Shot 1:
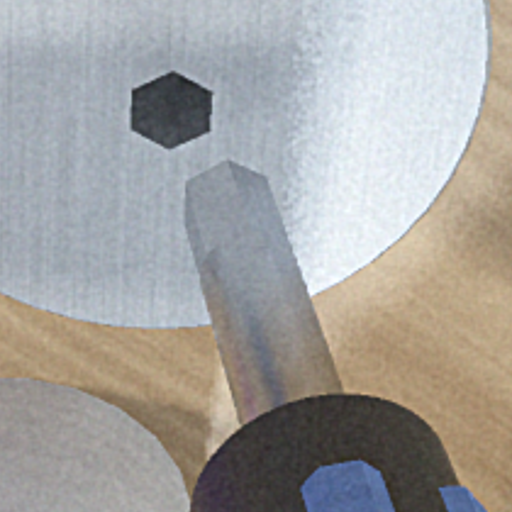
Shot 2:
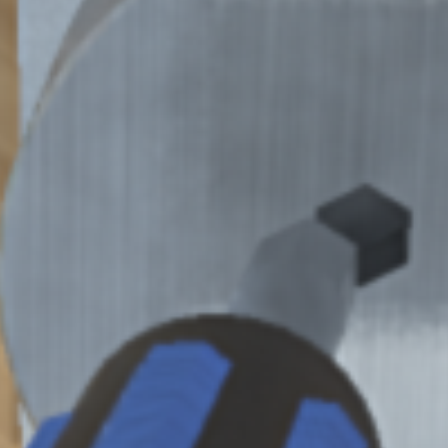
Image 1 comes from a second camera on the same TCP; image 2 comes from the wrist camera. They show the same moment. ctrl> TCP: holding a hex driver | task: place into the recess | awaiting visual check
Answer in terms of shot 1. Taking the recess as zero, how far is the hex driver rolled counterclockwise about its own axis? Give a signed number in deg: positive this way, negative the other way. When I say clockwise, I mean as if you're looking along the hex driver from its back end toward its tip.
+1
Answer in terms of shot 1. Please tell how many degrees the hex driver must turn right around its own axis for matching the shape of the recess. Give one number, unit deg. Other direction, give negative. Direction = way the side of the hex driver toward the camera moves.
+1
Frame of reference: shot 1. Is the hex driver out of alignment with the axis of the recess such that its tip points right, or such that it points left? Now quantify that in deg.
8° left
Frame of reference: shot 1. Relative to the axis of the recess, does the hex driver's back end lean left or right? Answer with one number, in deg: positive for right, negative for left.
+8
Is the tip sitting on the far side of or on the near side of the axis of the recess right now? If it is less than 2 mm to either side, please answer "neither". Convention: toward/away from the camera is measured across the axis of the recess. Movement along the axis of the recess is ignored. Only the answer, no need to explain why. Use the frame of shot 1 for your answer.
neither
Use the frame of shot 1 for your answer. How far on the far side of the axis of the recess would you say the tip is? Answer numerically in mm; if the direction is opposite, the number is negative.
+1.3
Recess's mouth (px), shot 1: x=171, y=110
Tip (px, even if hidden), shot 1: x=223, y=196
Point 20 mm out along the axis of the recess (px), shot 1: x=176, y=257
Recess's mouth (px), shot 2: x=362, y=236
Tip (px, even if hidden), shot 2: x=308, y=268
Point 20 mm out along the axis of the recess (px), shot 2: x=372, y=330
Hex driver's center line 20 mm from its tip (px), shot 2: x=263, y=373
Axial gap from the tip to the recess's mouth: 10.7 mm
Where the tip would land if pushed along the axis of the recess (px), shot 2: x=307, y=221
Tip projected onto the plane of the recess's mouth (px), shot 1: x=218, y=121
